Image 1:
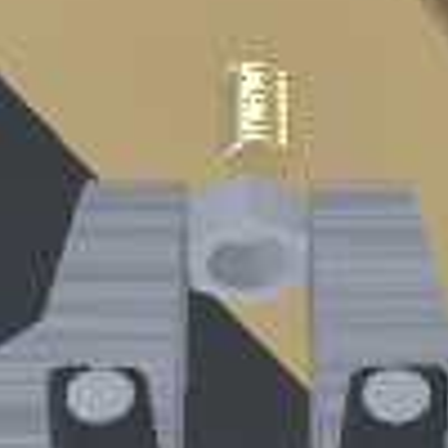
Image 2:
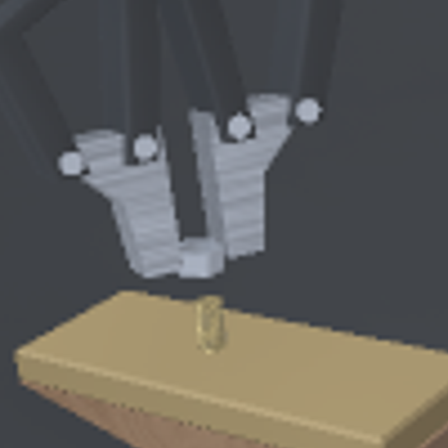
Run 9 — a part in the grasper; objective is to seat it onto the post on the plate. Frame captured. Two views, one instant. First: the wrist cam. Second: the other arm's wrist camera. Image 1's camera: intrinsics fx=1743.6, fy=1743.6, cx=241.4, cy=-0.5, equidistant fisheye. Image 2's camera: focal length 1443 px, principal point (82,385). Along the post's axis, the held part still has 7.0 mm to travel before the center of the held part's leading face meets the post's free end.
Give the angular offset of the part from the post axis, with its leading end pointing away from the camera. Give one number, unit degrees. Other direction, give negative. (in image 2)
-2

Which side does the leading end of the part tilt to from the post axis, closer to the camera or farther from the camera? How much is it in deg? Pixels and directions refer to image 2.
closer, 2°

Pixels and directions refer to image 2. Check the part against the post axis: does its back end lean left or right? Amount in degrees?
right, 4°

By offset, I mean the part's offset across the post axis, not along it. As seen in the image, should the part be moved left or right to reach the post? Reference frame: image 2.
Right

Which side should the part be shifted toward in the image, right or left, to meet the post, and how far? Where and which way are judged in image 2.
Right, 1.3 mm
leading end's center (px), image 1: (244,216)
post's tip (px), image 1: (256,164)
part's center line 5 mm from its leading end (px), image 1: (249,261)
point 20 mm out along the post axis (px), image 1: (258,348)
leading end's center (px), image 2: (198,270)
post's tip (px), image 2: (208,301)
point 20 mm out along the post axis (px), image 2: (197,211)
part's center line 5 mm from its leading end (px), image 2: (197,247)
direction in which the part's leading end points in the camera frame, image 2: [0.07, 0.91, 0.40]
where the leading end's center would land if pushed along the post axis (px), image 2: (201,300)
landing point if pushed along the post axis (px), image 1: (244,155)

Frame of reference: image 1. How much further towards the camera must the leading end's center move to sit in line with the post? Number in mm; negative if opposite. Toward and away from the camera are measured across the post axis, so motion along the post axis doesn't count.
-1.1

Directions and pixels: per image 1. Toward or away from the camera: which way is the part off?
Toward the camera
